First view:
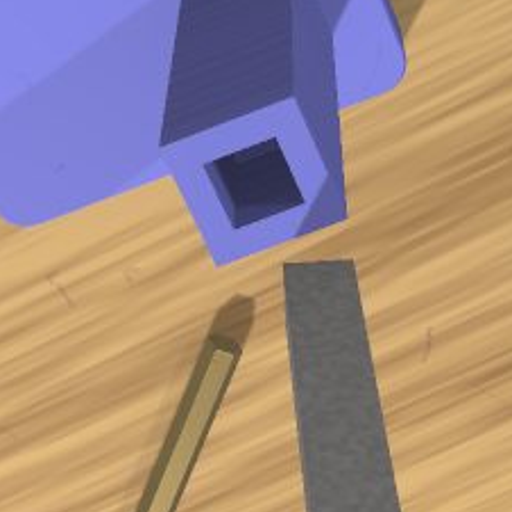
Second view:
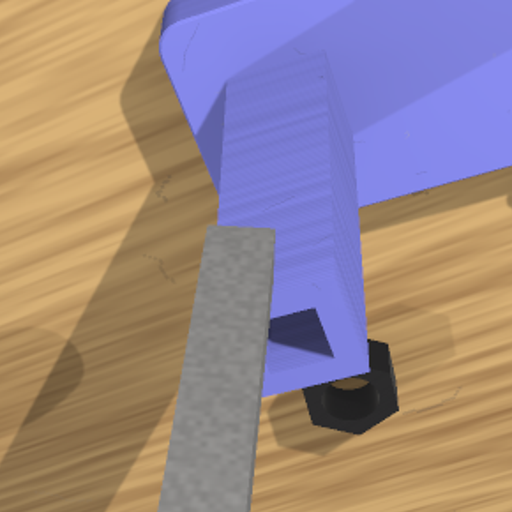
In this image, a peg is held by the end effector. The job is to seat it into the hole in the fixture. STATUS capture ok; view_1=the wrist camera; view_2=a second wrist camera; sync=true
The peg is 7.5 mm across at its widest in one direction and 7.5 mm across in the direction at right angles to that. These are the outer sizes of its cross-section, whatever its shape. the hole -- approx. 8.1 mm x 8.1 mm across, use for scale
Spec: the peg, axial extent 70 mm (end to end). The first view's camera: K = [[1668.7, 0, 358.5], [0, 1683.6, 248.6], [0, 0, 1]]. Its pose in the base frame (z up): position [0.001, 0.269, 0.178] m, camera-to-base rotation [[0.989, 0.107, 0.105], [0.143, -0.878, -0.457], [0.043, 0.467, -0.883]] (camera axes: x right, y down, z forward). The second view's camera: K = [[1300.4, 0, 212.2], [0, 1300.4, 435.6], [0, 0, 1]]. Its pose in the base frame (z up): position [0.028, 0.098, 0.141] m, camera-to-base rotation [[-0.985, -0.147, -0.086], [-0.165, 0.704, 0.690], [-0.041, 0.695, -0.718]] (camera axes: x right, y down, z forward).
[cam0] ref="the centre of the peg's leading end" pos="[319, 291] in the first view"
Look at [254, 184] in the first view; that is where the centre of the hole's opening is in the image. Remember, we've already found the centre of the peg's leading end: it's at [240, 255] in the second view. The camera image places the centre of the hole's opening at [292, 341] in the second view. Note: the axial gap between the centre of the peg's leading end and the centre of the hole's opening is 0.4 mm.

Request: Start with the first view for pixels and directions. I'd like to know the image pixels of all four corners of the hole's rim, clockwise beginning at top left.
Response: [202, 164], [275, 136], [305, 203], [233, 230]
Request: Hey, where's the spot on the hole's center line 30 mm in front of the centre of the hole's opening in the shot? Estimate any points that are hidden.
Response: [250, 333]
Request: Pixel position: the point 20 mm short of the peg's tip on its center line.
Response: [334, 398]
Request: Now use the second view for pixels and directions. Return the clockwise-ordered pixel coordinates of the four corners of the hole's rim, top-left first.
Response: [248, 324], [315, 307], [334, 358], [270, 374]
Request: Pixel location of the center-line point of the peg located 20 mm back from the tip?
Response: [225, 368]
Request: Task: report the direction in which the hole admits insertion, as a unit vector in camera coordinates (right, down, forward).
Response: [0.04, -0.69, 0.72]
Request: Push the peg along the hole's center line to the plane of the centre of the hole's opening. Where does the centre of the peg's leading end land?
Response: [241, 252]
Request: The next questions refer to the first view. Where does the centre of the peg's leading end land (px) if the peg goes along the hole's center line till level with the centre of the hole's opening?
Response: [318, 289]
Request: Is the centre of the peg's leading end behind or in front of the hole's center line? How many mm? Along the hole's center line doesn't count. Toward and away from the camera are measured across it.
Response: behind, 12.5 mm
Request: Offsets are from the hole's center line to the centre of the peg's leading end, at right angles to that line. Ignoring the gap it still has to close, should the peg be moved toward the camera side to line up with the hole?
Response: Yes
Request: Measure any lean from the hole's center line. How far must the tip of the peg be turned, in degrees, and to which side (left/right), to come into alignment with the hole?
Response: 3 degrees, right
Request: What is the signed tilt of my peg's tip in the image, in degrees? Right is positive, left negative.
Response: -3°
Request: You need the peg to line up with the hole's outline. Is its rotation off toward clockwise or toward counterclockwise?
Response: It's off toward clockwise.
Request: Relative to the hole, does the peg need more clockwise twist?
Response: No.
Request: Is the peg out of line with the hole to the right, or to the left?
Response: right
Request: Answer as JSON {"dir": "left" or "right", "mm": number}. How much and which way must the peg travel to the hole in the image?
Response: {"dir": "left", "mm": 6.7}
